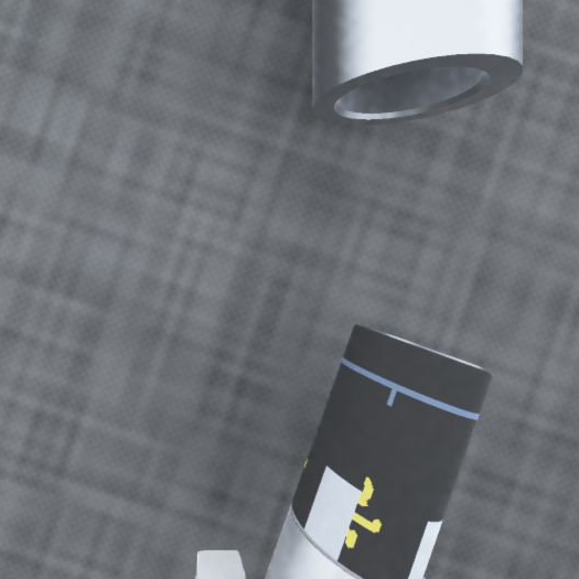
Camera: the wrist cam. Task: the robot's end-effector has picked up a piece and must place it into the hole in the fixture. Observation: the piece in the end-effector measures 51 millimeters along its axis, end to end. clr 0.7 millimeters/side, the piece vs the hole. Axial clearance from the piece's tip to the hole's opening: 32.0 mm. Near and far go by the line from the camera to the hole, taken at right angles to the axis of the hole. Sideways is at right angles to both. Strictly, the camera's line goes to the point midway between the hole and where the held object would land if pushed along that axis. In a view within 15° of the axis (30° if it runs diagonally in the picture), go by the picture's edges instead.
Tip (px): (418, 344)
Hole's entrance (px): (404, 97)
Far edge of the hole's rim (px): (405, 114)
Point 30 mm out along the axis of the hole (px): (404, 321)
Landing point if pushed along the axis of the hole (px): (418, 83)
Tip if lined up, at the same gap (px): (404, 336)
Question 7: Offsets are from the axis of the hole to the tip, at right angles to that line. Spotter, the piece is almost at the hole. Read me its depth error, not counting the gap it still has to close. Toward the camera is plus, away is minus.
+4.1 mm
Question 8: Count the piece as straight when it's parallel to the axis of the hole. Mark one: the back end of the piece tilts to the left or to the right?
left
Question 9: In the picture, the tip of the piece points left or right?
right
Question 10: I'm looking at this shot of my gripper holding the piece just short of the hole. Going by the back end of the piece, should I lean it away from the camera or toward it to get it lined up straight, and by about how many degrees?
Away from the camera, 12°
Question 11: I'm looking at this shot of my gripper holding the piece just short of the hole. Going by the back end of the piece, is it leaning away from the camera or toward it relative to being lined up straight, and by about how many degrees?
Toward the camera, 12°
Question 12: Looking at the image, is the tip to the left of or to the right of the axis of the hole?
Right
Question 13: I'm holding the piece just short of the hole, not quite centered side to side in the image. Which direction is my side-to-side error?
Rightward.
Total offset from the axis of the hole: 4.4 mm
